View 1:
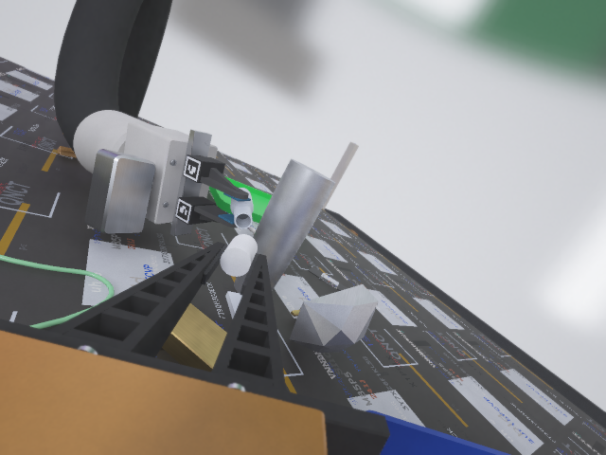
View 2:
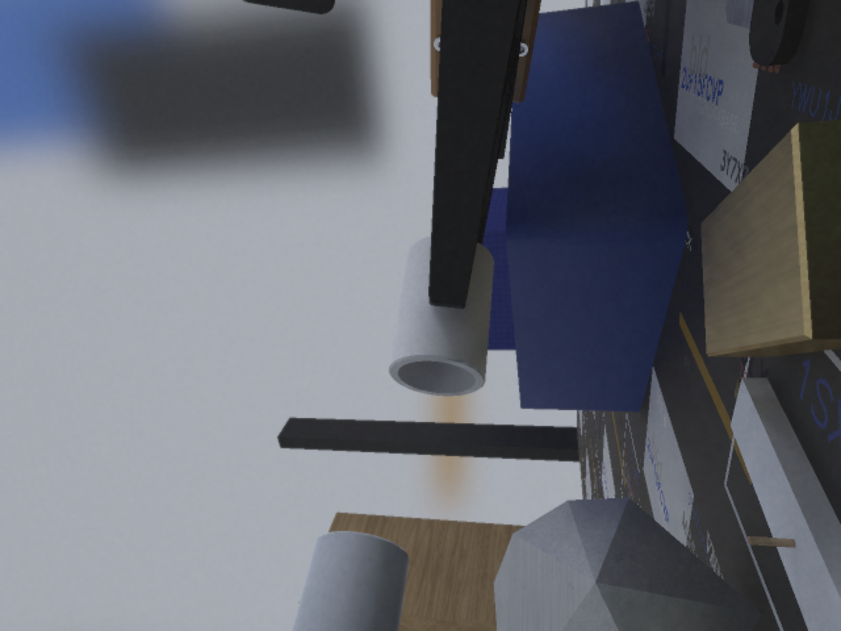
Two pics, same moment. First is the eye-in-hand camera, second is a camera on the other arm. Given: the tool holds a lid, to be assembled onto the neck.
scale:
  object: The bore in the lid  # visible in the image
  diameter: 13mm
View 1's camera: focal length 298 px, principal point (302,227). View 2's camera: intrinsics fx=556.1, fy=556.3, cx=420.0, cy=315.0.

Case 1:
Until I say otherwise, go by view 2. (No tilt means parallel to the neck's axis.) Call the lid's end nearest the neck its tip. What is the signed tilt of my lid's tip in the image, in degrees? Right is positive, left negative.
2°

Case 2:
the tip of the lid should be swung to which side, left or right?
left

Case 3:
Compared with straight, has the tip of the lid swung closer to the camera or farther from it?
farther

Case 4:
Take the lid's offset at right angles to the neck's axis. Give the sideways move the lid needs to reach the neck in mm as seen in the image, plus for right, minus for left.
-6.1 mm

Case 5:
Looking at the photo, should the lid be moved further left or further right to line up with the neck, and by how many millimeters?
Further left, 6.1 mm

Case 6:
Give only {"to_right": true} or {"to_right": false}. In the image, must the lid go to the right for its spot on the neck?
{"to_right": false}
